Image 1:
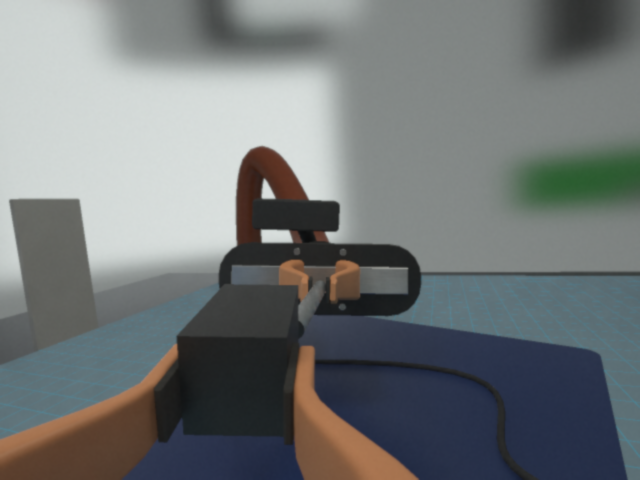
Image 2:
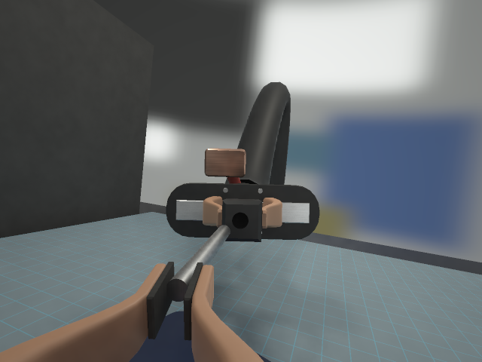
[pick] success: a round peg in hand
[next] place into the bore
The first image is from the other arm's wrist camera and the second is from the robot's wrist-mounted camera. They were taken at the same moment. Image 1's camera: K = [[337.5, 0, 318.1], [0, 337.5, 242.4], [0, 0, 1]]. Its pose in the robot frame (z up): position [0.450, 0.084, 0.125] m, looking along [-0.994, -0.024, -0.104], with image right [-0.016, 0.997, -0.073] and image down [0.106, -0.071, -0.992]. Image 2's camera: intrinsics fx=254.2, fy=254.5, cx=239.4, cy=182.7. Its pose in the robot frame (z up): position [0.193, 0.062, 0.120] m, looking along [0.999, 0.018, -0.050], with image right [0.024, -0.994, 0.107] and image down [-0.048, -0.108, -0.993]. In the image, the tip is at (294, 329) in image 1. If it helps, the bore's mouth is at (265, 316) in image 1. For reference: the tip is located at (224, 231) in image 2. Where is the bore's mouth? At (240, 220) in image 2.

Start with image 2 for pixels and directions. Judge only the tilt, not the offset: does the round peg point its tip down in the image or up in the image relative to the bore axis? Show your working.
Tip at (224, 231)
50 mm back along its center line: (197, 264)
If it were straight, that would be at (214, 251)
The difference has a component of 13.6 px down in the image
At about 2.64 px/mm, that's 13.6 / 2.64 = 5.2 mm
Its tail end leans asin(5.2 / 50) = 6° that way, so its tip points up in the image
=> Up
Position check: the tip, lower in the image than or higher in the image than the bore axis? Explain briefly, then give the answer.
Tip at (224, 231), bore at (240, 220)
Gap along the axis ≈ 2.8 mm
Pushed straight in, it lands at (224, 230)
Its miss has a component of 9.8 px down in the image
Scale that way ≈ 1.71 px/mm
Offset = 9.8 / 1.71 = 5.7 mm
=> Lower
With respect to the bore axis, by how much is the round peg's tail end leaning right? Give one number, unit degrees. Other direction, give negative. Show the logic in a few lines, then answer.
Tip at (224, 231)
50 mm back along its center line: (197, 264)
If it were straight, that would be at (214, 251)
The difference has a component of 16.6 px left
At about 2.6 px/mm, that's 16.6 / 2.6 = 6.4 mm
Its tail end leans asin(6.4 / 50) = 7° that way, so its tip points right
=> -7
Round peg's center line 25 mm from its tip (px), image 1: (306, 309)
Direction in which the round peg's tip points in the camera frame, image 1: [-0.13, 0.08, -0.99]
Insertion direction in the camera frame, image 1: [-0.01, 0.19, -0.98]
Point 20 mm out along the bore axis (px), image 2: (239, 225)
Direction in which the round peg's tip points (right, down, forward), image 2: [0.14, -0.07, 0.99]
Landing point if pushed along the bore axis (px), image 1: (293, 333)
